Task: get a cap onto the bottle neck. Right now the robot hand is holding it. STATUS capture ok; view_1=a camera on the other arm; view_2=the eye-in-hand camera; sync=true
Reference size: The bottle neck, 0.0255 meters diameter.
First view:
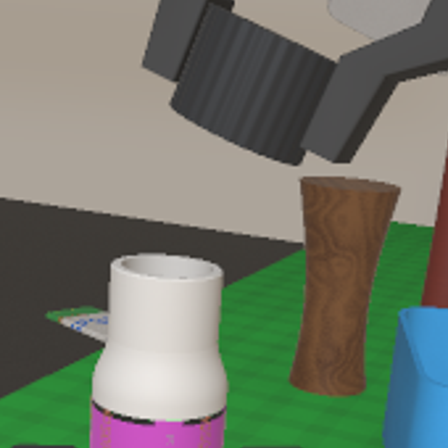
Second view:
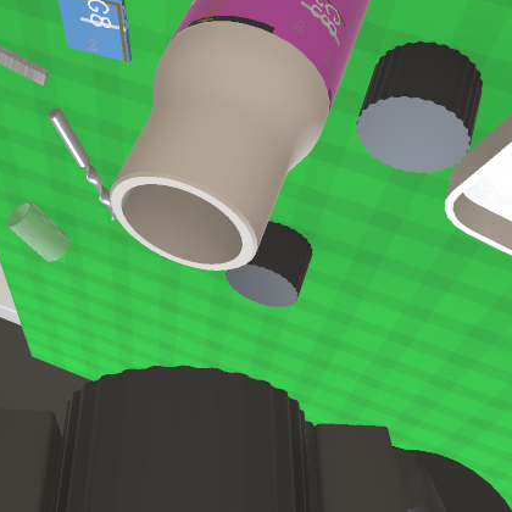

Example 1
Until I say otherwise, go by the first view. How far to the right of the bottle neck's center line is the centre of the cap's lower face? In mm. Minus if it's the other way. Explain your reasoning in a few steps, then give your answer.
Leading end at (235,134), bottle neck at (167,266)
Gap along the axis ≈ 30.0 mm
Pushed straight on, it lands at (224,270)
Its miss has a component of 57.6 px right
Scale that way ≈ 4.42 px/mm
Offset = 57.6 / 4.42 = 13.0 mm
Answer: +13.0

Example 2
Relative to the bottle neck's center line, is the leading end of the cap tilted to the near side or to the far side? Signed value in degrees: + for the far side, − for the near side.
+3

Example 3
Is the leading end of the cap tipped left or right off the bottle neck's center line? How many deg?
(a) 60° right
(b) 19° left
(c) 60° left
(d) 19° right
b
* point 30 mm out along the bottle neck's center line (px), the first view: (175,129)
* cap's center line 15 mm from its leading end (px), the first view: (264,68)
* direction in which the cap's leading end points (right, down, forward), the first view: [-0.41, 0.85, 0.34]
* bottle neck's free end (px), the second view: (180,226)
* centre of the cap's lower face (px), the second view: (184,418)
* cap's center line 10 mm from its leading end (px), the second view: (182,497)
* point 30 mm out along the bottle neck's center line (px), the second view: (102,396)
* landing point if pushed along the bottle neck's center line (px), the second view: (255,236)

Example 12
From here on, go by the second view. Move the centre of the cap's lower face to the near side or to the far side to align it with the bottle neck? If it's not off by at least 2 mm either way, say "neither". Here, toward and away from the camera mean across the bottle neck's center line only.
far side

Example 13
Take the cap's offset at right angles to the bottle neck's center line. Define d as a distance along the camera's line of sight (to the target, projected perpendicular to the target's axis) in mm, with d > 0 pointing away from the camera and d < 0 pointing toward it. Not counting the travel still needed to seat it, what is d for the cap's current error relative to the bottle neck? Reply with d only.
-6.3

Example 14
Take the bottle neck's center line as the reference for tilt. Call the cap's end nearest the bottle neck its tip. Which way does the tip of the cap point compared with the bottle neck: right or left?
Left

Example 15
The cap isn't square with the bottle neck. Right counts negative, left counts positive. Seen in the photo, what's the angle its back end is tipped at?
-18°
